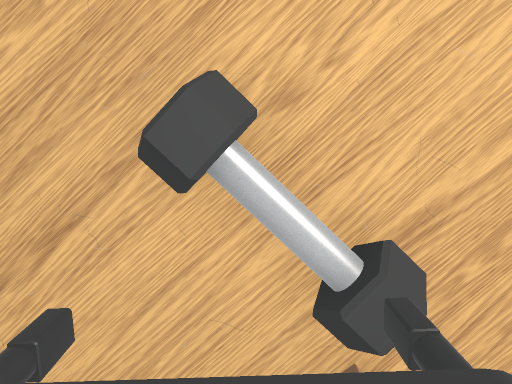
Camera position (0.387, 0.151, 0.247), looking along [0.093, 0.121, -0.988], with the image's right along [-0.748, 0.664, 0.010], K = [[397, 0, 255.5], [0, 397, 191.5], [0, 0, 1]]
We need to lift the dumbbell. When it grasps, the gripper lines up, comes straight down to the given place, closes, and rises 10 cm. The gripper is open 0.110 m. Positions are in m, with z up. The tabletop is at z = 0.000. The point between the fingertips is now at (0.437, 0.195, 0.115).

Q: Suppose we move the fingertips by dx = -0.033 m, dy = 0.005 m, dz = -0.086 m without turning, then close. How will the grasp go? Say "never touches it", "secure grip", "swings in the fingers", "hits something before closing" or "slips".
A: slips
